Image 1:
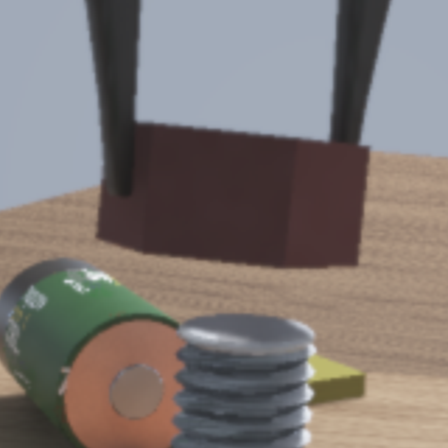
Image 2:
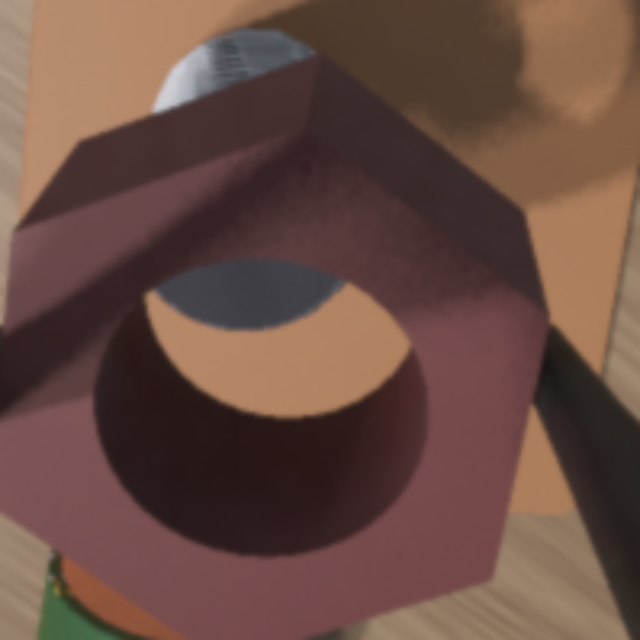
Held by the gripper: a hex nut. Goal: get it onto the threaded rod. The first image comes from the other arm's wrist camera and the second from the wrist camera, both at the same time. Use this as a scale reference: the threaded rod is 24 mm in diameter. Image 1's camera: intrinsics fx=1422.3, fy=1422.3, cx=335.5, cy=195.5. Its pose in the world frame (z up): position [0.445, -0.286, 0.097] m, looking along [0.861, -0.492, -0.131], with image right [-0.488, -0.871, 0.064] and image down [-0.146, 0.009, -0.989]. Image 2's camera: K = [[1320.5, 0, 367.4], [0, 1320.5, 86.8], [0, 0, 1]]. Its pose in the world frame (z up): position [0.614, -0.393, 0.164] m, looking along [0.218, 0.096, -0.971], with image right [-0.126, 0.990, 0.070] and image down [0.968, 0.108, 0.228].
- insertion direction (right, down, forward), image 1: [-0.06, 0.99, 0.13]
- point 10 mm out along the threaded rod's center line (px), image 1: (250, 269)
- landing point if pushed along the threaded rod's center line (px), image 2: (283, 243)
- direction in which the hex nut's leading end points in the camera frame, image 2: [0.02, -0.28, 0.96]
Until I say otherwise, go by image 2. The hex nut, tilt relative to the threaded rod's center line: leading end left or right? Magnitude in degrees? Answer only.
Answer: 5.2 deg right
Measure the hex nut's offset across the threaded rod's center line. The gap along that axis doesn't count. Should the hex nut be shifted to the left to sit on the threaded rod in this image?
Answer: Yes
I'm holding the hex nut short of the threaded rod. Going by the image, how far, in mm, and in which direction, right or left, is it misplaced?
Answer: 4 mm, right
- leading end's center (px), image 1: (226, 253)
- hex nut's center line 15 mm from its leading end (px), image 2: (268, 376)
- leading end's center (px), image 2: (284, 292)
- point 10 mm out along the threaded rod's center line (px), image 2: (243, 260)
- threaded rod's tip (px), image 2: (245, 223)
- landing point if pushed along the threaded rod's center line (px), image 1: (222, 326)
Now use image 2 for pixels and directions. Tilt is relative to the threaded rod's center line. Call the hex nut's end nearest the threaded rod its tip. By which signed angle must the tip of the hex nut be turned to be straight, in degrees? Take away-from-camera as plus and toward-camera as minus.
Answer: +3.5°
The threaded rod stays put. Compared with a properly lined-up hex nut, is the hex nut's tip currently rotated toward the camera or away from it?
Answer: The tip is rotated 3.5° toward the camera.
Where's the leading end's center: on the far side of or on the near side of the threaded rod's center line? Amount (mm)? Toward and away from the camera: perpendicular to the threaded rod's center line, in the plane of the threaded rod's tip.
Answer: 2 mm to the far side
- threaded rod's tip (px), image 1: (246, 327)
